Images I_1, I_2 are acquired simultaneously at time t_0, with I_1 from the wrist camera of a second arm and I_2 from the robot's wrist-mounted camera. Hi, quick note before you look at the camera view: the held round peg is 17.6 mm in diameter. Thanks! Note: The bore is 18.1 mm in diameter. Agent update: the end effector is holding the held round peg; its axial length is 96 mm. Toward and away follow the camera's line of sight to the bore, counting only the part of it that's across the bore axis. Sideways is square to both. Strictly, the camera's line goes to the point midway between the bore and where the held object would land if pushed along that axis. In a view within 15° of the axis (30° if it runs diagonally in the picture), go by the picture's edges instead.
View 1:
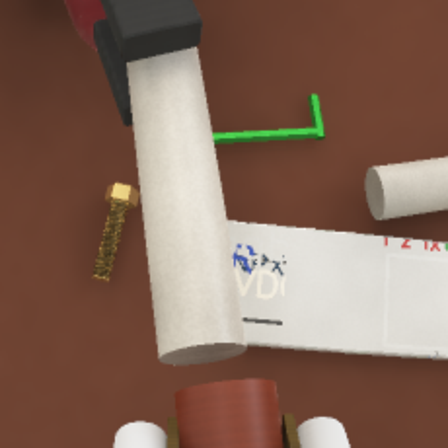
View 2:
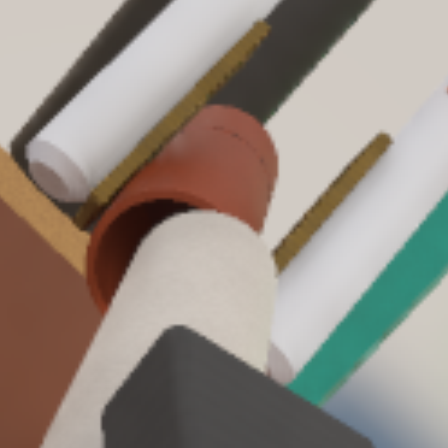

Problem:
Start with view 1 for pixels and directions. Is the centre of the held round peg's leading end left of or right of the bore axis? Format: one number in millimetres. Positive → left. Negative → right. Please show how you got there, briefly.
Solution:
Tip at (203, 354), bore at (225, 389)
Gap along the axis ≈ 6.8 mm
Pushed straight in, it lands at (206, 388)
Its miss has a component of 18.4 px left
Scale that way ≈ 5.04 px/mm
Offset = 18.4 / 5.04 = 3.7 mm
Answer: 3.7
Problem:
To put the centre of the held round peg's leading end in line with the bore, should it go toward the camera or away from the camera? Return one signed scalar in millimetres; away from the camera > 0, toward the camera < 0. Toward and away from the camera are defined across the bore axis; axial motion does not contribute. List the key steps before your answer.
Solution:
View 1: tip at (203, 354), bore at (225, 389)
View 2: tip at (203, 282), bore at (165, 269)
Let g be the gap along the axis, d the offset away from view 1's camera, and s the offset to the right in view 1
s ≈ -3.6 mm
In view 1 it looks 7.4 mm out along the axis: 0.99 g - 0.16 d = 7.4
In view 2 it looks -0.7 mm out along the axis: 0.3 g + 0.91 d - 0.3 s = -0.7
Solving: g = 6.8 mm, d = -4.2 mm
Answer: 4.2
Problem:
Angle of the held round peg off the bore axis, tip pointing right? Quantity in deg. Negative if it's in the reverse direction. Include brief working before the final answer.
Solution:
Tip at (203, 354)
50 mm back along its center line: (173, 137)
If it were straight, that would be at (179, 136)
The difference has a component of 6.0 px left
At about 4.42 px/mm, that's 6.0 / 4.42 = 1.4 mm
Its tail end leans asin(1.4 / 50) = 2° that way, so its tip points right
Answer: 2
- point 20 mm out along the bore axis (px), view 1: (214, 295)
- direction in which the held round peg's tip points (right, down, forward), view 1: [0.11, 0.91, -0.40]
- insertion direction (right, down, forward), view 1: [0.08, 0.92, -0.39]
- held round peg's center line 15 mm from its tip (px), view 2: (190, 323)
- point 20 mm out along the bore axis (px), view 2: (140, 318)
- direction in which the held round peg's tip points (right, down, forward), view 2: [0.16, -0.36, 0.92]
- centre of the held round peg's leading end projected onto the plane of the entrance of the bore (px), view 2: (209, 266)
